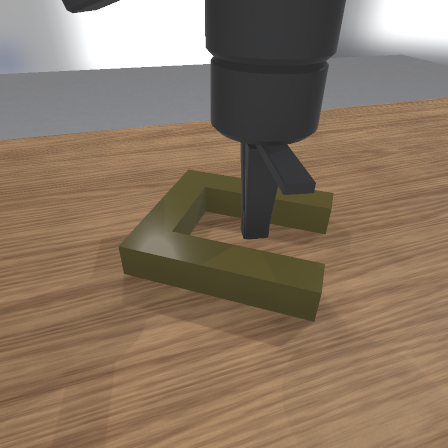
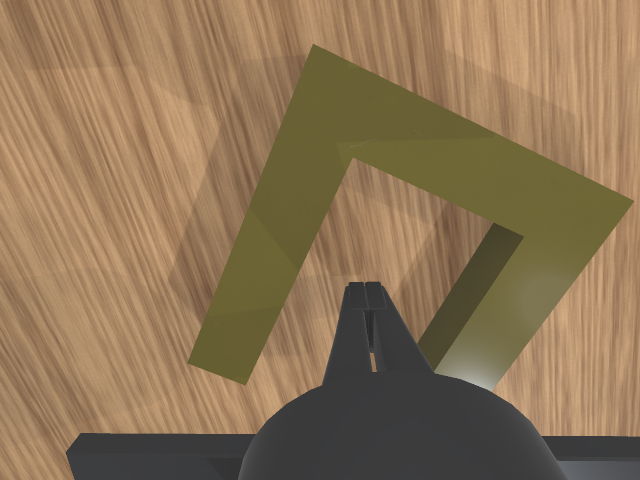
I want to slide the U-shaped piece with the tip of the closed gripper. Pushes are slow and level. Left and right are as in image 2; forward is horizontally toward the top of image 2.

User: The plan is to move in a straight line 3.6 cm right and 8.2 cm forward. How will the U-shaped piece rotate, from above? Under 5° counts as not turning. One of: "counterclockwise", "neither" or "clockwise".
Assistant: neither

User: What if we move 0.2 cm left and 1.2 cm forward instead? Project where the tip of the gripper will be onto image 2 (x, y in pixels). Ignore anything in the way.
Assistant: [361, 273]

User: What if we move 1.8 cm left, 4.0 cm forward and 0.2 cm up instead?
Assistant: [318, 202]

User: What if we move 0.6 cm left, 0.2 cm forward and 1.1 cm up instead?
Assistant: [351, 311]
